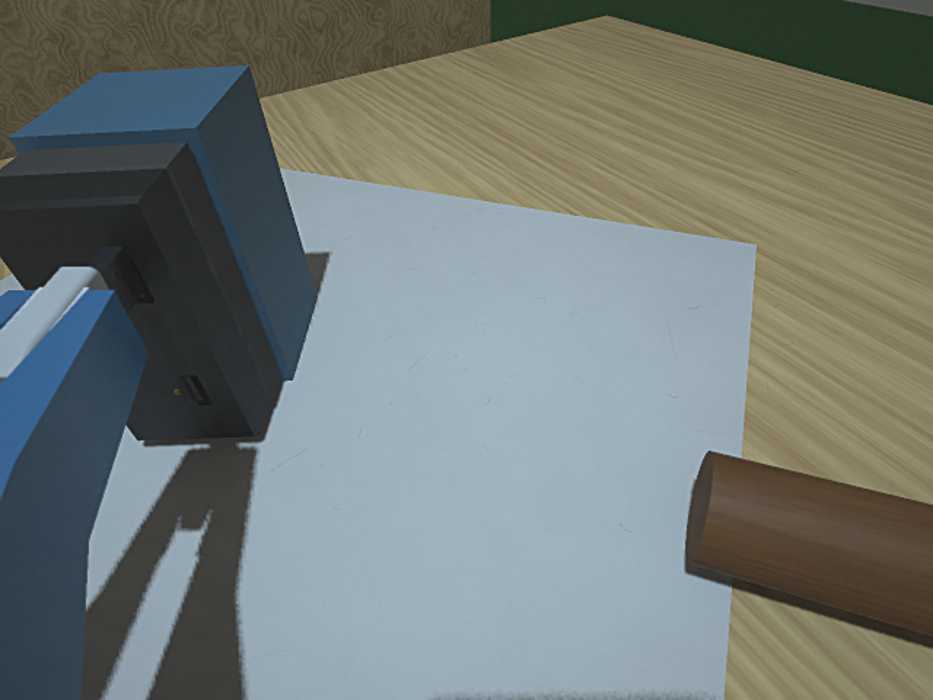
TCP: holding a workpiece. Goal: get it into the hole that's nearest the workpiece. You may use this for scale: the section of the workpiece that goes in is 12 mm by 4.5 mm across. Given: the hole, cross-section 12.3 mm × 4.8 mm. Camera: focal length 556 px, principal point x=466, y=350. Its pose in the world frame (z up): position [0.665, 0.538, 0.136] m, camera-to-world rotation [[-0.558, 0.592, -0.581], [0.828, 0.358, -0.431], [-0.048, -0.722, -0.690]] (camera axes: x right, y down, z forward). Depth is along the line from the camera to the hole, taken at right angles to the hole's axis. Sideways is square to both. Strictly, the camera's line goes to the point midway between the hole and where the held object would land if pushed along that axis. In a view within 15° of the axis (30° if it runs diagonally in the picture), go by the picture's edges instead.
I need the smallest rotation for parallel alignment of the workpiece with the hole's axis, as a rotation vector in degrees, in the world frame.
[0, 0, 0]
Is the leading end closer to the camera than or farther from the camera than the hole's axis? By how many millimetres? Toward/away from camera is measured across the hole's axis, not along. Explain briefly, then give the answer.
Leading end at x=124, y=268, hole at x=134, y=282
Gap along the axis ≈ 0.2 mm
Pushed straight in, it lands at x=125, y=267
Its miss has a component of 8.0 px closer to the camera
Scale that way ≈ 3.14 px/mm
Offset = 8.0 / 3.14 = 2.5 mm
Answer: 2.5 mm closer
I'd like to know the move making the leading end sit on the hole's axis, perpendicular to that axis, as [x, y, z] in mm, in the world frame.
[-0.1, 0.2, -4.1]
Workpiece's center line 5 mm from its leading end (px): x=114, y=281
